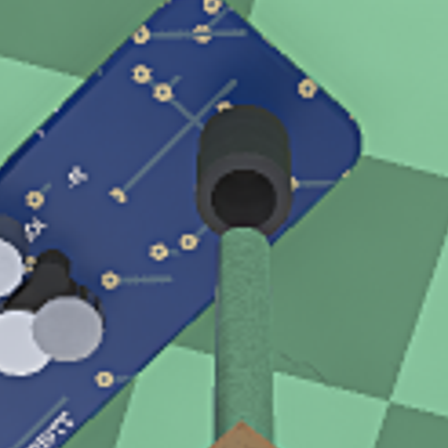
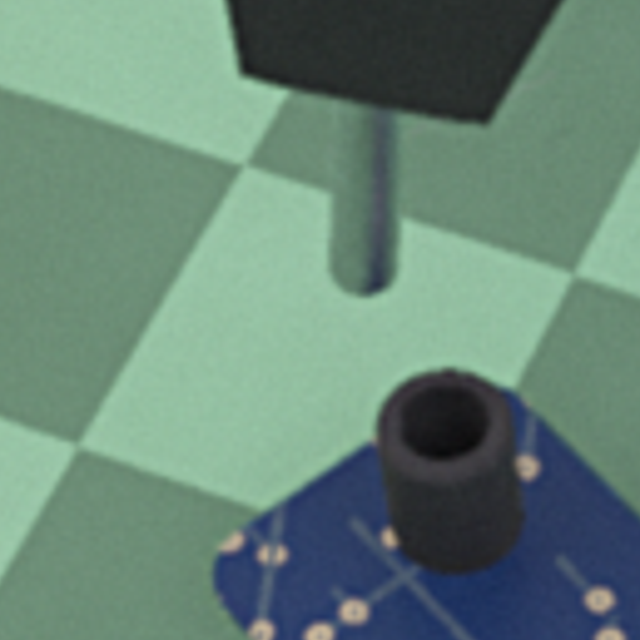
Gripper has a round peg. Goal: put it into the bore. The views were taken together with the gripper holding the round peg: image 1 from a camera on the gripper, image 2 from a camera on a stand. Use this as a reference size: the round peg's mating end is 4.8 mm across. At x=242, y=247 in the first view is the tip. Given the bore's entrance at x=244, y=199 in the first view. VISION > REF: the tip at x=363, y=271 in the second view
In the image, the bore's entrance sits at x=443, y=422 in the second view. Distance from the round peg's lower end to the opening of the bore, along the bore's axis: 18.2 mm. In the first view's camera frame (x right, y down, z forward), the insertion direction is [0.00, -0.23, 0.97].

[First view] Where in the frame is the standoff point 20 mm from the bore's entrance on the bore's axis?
x=244, y=296

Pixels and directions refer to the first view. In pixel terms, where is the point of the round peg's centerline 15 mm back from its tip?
x=243, y=349

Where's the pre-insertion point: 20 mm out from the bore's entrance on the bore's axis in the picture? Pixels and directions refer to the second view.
x=420, y=259

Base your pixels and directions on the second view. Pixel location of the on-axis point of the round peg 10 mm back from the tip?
x=366, y=185

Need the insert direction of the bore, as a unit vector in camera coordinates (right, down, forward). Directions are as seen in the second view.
[0.01, 0.56, 0.83]

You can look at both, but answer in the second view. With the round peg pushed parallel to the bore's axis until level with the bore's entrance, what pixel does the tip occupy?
x=387, y=419

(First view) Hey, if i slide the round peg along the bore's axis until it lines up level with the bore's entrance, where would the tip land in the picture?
x=243, y=162

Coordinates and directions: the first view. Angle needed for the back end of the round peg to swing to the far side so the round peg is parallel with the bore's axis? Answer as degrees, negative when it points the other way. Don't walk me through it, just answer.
-6.6

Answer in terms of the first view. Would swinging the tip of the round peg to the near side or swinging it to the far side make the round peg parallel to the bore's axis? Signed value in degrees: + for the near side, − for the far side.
-6.6

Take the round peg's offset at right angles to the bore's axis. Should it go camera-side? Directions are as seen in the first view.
No.

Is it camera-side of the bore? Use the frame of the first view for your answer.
Yes.

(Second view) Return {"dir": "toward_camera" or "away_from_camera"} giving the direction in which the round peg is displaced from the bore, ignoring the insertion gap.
{"dir": "away_from_camera"}

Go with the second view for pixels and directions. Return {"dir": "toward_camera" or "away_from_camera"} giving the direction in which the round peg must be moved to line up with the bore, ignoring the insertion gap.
{"dir": "toward_camera"}
